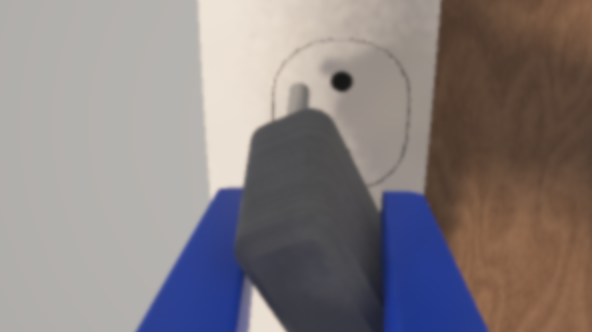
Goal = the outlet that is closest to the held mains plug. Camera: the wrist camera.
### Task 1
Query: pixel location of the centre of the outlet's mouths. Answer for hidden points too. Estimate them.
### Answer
[340, 119]

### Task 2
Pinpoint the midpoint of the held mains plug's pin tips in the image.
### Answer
[317, 126]

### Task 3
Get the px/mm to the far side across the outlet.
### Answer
3.8

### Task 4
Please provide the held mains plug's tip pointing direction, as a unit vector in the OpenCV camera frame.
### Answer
[-0.03, -0.50, 0.86]

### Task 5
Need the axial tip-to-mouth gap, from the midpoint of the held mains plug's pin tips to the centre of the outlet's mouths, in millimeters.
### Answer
12 mm

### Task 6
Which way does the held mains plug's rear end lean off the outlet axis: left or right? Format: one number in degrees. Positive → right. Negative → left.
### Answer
1

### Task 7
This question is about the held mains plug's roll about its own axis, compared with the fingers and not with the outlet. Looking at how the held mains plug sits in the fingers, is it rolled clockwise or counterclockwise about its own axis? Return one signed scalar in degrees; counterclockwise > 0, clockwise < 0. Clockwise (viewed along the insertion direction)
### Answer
25

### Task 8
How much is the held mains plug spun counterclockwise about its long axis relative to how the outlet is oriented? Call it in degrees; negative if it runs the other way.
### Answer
25

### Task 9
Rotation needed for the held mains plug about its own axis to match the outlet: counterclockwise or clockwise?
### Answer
Clockwise

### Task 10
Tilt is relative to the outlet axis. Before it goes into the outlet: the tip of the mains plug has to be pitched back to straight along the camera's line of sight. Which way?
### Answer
Away from the lens

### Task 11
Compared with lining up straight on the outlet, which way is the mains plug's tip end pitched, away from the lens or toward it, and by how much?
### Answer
Toward the lens, 3°

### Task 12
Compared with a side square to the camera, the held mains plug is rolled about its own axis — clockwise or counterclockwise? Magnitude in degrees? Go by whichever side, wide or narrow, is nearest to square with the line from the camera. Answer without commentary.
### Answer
Counterclockwise, 24 deg

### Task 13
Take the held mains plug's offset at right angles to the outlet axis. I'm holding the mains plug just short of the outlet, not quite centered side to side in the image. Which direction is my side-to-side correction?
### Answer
Rightward.

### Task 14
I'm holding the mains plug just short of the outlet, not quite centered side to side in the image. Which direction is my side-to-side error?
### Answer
Leftward.

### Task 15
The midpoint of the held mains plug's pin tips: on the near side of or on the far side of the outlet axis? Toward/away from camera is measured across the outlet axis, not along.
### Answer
Near side
